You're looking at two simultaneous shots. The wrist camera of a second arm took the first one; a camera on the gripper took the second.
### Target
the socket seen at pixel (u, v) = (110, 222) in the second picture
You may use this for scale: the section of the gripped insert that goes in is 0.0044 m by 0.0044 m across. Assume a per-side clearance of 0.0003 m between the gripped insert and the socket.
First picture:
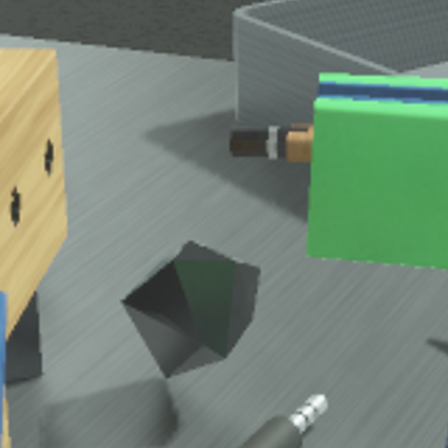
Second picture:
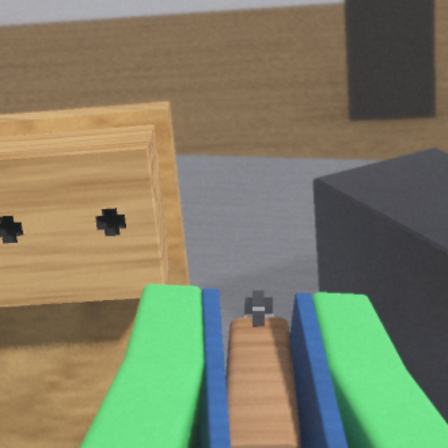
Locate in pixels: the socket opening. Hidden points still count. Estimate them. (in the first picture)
(49, 157)
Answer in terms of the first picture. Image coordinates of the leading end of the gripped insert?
(231, 141)
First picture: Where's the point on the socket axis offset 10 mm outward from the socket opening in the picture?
(117, 159)
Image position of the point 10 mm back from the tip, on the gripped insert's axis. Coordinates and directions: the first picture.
(295, 142)
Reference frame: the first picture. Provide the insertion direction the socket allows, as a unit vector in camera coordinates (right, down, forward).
[-0.98, -0.03, 0.19]
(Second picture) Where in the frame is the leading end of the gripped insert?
(258, 302)
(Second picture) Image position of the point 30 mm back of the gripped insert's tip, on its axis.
(260, 404)
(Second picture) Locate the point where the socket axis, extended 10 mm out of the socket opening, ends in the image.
(103, 245)
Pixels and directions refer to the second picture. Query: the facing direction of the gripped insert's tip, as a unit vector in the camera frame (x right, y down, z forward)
[0.05, -0.39, 0.92]
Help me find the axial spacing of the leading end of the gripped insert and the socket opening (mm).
22.6 mm
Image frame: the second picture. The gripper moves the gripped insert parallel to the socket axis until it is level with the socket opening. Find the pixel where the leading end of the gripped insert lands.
(258, 244)
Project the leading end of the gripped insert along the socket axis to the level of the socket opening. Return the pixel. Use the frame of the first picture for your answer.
(90, 137)
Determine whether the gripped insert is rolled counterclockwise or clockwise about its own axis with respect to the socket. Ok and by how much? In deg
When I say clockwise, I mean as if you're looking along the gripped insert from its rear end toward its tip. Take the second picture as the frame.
clockwise, 2 degrees
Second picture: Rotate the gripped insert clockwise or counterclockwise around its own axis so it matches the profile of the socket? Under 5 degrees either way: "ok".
ok
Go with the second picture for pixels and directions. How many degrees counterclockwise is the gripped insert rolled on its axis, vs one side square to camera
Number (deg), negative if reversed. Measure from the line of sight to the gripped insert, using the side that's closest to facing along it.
1
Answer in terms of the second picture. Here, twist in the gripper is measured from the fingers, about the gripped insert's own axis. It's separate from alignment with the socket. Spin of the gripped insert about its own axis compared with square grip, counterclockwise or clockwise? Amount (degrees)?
counterclockwise, 7 degrees
